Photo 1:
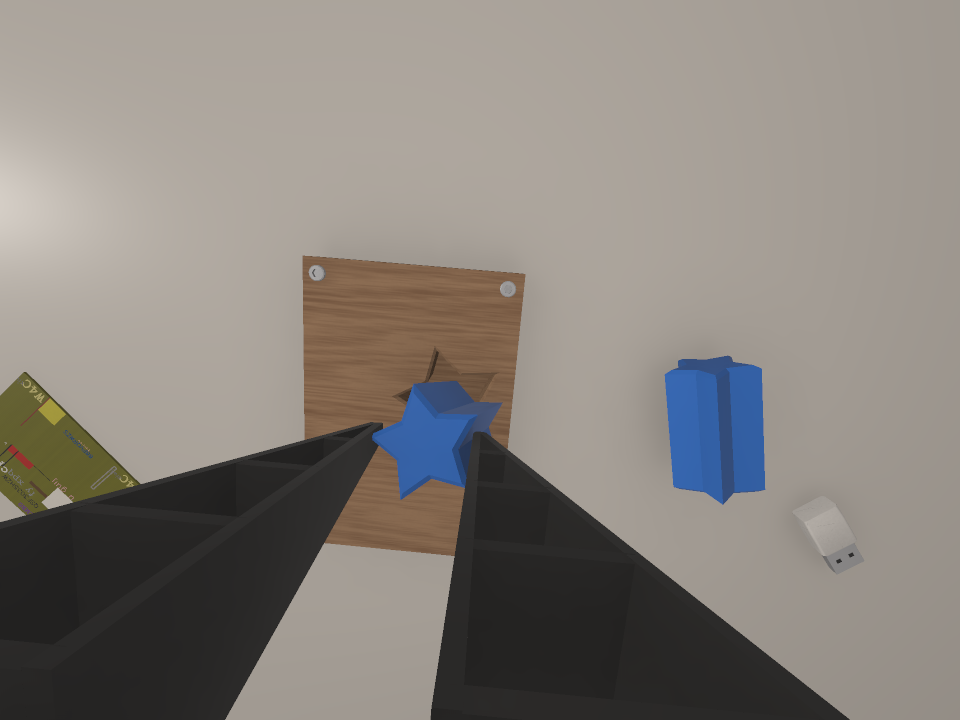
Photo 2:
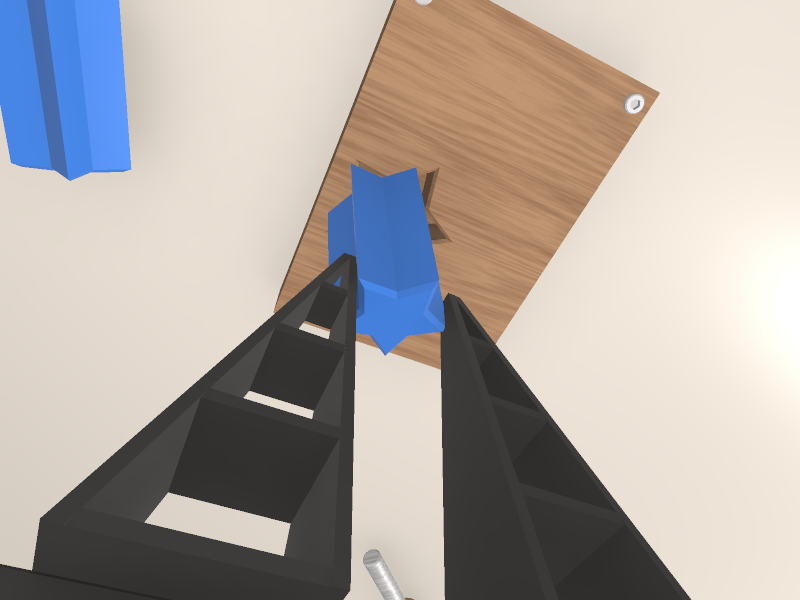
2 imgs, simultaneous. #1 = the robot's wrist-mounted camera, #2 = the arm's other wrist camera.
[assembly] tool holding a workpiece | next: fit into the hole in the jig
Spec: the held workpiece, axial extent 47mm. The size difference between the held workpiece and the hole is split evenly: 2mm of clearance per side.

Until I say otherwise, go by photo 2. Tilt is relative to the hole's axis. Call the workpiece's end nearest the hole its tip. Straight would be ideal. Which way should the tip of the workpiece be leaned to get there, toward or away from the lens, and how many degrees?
Away from the lens, 16°
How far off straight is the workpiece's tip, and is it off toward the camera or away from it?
16°, toward the camera
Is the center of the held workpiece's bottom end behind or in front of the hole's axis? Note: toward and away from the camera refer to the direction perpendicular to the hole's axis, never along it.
In front
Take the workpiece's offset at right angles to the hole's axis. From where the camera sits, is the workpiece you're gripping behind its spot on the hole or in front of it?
In front
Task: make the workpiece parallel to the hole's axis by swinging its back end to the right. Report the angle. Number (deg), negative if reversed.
-3
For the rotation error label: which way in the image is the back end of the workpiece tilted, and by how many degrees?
Right, 3°
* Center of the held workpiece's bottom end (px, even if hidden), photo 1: (465,423)
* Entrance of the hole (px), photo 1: (449,401)
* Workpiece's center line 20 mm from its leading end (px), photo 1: (451,430)
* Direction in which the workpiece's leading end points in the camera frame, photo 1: [0.19, 0.03, 0.98]
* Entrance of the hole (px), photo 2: (391,217)
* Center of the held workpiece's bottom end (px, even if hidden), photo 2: (378,199)
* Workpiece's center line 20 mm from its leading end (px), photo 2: (384,244)
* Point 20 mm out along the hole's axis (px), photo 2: (393,244)
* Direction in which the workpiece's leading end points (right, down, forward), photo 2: [-0.10, -0.73, 0.67]
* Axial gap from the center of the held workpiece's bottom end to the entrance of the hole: 5.7 mm
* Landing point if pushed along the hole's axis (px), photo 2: (378,192)
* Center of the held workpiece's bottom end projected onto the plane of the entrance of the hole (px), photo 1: (467,417)
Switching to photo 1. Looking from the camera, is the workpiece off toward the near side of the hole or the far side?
Far side
